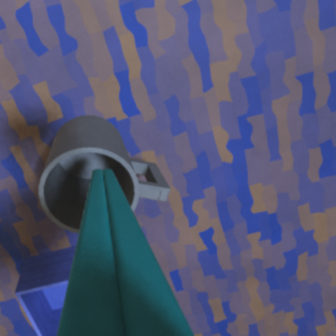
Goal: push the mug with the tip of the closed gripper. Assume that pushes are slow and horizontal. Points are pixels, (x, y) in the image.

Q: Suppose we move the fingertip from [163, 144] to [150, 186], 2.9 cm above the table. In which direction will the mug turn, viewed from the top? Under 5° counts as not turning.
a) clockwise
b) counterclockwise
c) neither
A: a
